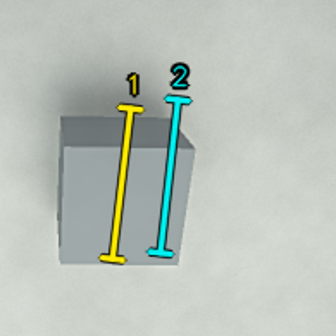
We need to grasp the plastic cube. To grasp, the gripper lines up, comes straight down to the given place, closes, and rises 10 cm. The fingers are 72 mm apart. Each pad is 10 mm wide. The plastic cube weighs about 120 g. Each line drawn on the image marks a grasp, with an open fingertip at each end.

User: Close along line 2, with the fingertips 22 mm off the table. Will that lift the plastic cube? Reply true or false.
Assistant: true
